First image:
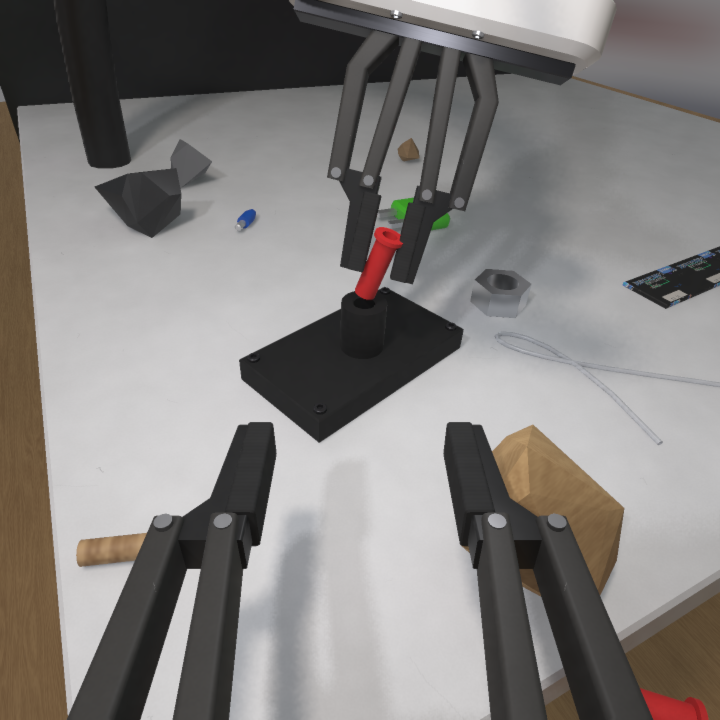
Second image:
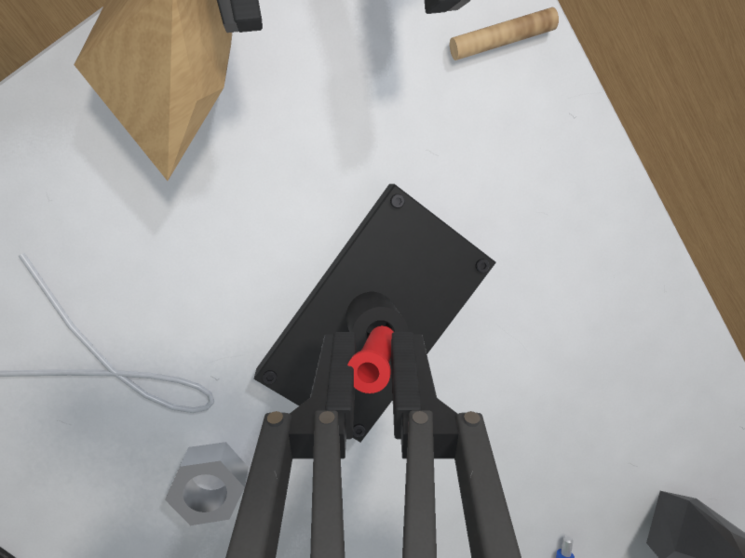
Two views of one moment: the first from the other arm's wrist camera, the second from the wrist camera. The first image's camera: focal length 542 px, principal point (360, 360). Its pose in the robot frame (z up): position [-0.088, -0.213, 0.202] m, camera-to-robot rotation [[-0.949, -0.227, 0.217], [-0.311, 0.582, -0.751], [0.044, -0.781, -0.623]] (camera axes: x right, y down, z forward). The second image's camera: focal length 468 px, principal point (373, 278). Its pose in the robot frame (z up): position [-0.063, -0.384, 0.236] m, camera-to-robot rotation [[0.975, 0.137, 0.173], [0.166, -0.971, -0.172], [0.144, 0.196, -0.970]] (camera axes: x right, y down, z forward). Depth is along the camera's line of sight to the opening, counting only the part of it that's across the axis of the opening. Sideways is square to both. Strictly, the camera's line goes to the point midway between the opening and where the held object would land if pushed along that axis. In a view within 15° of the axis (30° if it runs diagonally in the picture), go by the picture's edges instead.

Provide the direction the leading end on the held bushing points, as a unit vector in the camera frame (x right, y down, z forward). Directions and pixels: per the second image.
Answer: [0.16, -0.21, 0.96]
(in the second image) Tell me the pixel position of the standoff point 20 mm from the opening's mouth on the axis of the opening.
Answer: (388, 351)
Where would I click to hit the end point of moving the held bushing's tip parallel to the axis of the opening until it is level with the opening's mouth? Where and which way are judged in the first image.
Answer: (364, 302)
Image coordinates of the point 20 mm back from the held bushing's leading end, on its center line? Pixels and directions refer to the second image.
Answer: (374, 357)
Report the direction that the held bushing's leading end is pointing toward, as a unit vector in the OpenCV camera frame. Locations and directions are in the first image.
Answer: [-0.34, 0.71, 0.61]
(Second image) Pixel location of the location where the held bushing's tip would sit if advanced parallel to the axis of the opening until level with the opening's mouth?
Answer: (380, 334)
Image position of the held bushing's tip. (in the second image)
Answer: (382, 338)
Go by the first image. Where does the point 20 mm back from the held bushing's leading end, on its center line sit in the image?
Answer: (379, 260)
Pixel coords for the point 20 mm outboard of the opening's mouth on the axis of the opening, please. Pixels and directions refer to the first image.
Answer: (366, 267)
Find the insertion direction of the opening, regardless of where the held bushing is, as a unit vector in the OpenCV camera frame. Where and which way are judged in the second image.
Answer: [-0.14, -0.20, 0.97]
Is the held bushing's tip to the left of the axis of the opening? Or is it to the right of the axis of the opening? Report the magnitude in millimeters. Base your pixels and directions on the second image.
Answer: 0 mm
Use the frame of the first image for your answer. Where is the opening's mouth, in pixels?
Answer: (364, 302)
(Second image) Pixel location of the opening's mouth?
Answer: (380, 334)
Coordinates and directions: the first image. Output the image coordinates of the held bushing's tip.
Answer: (364, 292)
